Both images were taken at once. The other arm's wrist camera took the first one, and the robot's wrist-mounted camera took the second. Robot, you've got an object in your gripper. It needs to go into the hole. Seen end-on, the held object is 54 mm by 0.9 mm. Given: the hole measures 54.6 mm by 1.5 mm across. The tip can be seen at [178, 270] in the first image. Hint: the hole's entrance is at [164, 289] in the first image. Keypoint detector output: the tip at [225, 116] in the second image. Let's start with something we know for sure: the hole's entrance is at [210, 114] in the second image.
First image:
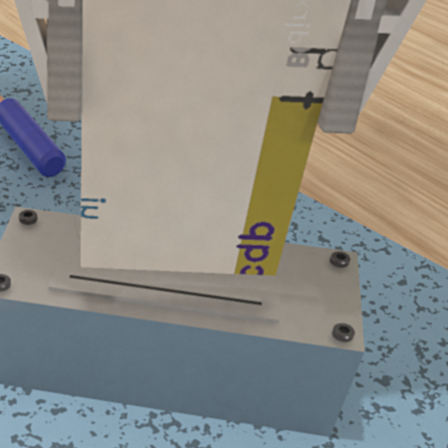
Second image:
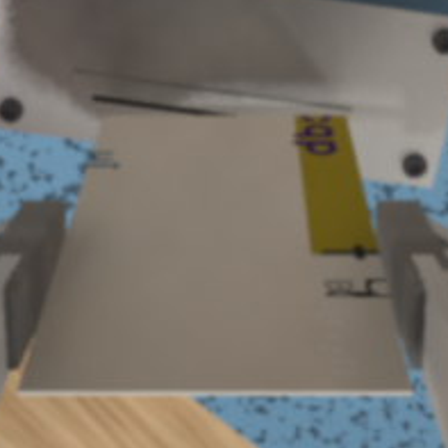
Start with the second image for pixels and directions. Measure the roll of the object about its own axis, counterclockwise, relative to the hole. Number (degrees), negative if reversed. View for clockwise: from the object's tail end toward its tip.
+9
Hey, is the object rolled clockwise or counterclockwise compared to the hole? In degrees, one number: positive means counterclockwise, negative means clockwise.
+9
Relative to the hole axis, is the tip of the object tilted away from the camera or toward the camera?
toward
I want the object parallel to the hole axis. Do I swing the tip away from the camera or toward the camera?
away
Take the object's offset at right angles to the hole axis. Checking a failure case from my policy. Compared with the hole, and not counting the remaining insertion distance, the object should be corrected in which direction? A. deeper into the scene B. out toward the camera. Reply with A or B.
A
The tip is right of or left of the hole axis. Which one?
right
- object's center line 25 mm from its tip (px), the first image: [188, 197]
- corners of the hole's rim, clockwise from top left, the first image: [72, 275], [258, 301], [258, 305], [71, 278]
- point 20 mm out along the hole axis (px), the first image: [170, 232]
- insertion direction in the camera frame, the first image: [-0.02, 0.68, 0.73]
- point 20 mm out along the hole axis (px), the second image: [207, 153]
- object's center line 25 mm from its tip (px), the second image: [222, 172]
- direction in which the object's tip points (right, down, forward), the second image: [0.00, -0.40, 0.92]
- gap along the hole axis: 5.6 mm
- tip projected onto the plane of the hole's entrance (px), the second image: [225, 106]
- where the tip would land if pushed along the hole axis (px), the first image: [176, 285]
